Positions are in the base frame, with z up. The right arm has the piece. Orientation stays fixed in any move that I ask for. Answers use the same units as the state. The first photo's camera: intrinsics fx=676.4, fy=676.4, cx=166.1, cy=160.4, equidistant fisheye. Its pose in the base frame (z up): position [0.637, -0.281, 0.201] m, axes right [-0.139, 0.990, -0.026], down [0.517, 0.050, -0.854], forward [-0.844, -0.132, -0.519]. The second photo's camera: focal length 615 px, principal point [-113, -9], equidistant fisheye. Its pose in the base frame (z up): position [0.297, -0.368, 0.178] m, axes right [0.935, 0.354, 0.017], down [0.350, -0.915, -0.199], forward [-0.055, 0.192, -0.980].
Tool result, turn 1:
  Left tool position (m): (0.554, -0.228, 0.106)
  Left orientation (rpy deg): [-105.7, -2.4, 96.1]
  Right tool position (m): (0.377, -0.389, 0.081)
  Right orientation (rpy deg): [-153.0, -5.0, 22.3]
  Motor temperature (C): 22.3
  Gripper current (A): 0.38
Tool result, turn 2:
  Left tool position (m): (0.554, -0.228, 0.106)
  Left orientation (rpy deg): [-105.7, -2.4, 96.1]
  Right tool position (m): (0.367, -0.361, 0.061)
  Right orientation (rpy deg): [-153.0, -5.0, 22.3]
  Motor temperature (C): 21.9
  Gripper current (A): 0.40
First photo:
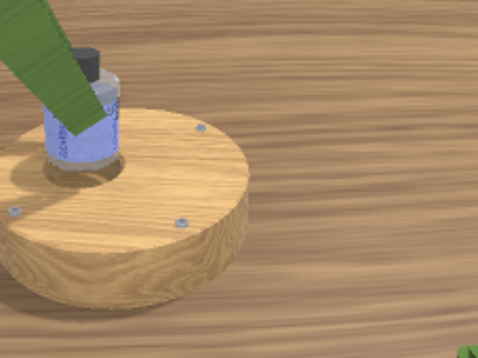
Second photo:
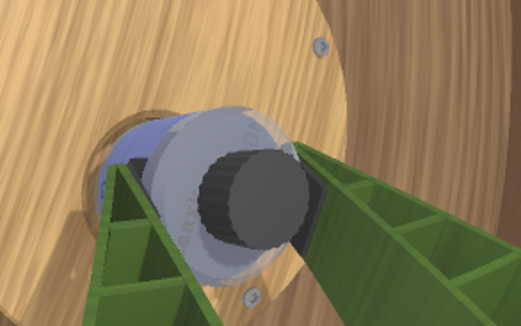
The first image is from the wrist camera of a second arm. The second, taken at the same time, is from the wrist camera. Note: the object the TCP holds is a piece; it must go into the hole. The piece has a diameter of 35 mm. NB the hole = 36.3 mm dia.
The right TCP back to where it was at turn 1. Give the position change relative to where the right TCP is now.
(0.010, -0.028, 0.020)

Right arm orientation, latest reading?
[-153.0, -5.0, 22.3]

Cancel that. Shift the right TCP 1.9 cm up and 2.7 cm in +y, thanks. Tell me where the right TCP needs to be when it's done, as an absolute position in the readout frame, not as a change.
(0.367, -0.334, 0.080)
